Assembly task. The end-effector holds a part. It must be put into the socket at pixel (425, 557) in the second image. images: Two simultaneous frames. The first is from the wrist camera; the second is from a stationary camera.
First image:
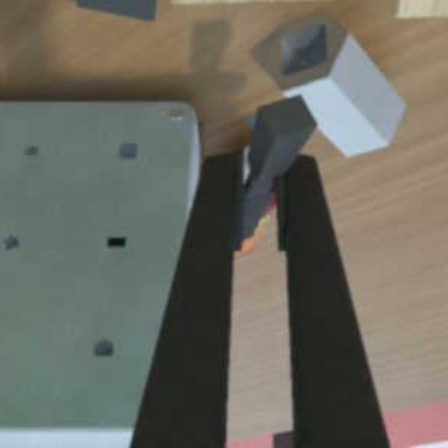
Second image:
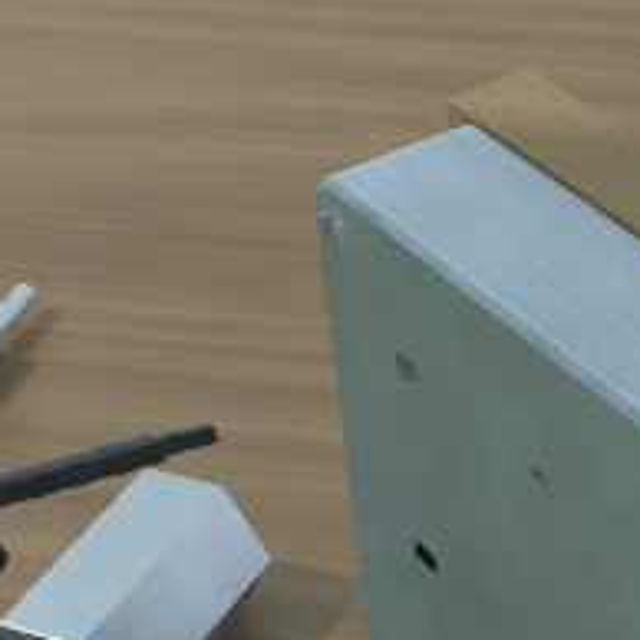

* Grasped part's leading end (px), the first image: (230, 249)
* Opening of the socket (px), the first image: (116, 242)
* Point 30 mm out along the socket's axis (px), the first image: (97, 189)
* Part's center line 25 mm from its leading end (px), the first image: (249, 204)
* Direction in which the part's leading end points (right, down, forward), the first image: [-0.20, 0.59, 0.79]
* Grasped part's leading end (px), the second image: (213, 432)
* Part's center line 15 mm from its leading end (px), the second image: (97, 464)
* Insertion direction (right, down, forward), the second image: [0.83, -0.39, 0.40]
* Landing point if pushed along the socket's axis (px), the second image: (293, 399)
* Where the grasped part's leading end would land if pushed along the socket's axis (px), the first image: (231, 267)
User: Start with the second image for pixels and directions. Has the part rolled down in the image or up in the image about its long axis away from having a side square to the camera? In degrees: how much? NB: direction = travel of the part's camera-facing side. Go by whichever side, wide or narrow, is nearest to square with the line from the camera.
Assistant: Can't tell exactly from this view: somewhere between 13° up and 33° down. A closer look or another angle would help.
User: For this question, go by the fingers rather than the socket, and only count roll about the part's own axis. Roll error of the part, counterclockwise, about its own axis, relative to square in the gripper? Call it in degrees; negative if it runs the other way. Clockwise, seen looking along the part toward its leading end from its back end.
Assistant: +26
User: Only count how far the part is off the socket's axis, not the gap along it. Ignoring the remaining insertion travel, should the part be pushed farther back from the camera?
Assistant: No.
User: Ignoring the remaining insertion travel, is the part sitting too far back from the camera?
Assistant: Yes.
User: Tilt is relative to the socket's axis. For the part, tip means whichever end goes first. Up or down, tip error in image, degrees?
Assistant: Down 7°
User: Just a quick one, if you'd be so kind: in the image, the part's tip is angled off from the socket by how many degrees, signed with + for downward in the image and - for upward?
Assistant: +7°
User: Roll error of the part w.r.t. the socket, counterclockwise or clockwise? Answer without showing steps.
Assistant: Counterclockwise
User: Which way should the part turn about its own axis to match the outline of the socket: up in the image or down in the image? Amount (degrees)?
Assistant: 26° down
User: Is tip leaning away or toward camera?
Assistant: toward
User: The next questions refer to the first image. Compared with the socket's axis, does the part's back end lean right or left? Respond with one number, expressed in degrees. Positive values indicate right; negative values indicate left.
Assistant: +11
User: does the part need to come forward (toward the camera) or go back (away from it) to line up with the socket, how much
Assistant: back, 14.8 mm
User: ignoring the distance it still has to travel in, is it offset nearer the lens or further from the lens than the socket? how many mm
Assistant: nearer the lens, 14.8 mm
